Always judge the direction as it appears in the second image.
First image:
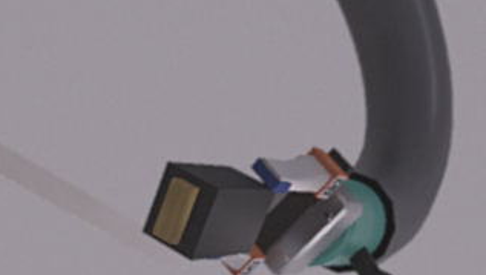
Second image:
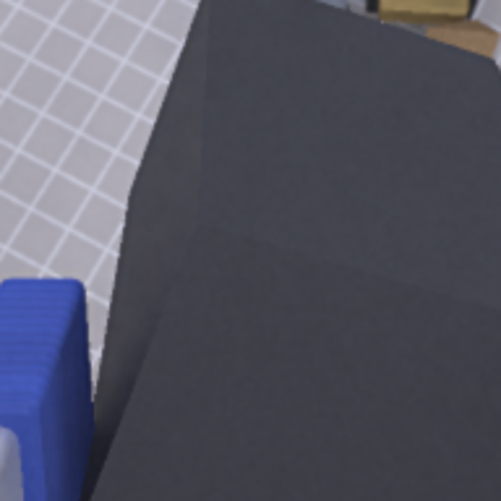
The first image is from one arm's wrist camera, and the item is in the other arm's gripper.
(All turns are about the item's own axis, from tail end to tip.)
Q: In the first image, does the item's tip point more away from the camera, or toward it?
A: toward

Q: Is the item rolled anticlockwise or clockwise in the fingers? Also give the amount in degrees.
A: clockwise, 21 degrees
